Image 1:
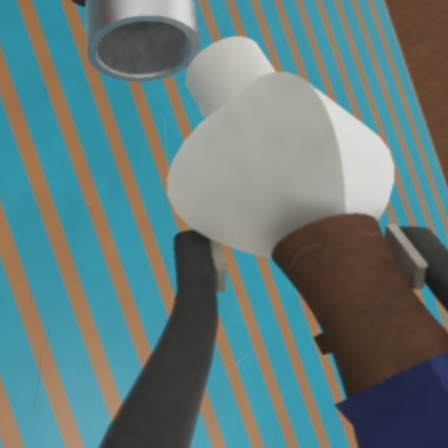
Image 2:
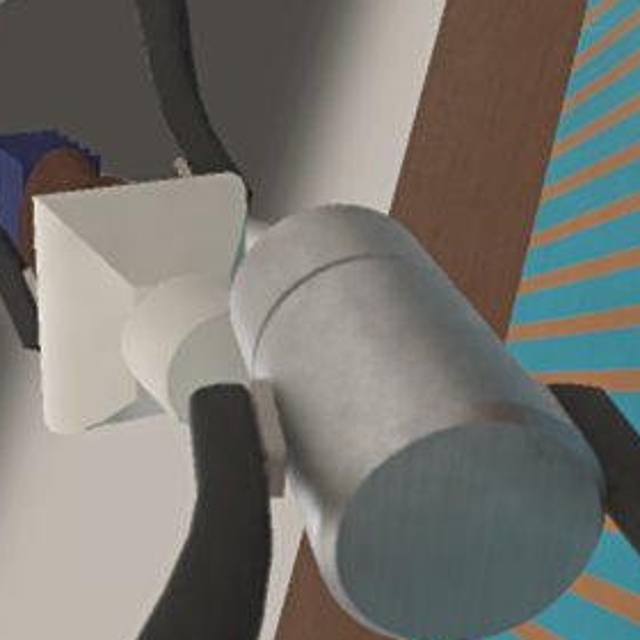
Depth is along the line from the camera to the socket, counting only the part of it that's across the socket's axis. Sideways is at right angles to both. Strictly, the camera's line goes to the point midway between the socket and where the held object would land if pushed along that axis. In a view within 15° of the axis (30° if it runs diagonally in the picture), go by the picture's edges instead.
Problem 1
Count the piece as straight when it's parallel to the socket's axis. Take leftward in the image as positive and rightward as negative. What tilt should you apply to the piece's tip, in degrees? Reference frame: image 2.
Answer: 18°
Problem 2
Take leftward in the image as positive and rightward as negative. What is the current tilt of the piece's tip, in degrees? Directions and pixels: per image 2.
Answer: -18°
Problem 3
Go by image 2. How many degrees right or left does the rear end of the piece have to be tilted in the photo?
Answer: 18° right.
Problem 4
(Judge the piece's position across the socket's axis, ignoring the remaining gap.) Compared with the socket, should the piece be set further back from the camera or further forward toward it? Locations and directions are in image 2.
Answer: Further forward
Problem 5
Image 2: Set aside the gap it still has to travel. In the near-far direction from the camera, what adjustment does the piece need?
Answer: Move it nearer the camera.
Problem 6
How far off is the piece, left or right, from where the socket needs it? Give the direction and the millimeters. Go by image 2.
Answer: 17.7 mm left
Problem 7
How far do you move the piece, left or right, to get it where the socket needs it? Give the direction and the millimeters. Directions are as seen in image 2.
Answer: 17.7 mm right
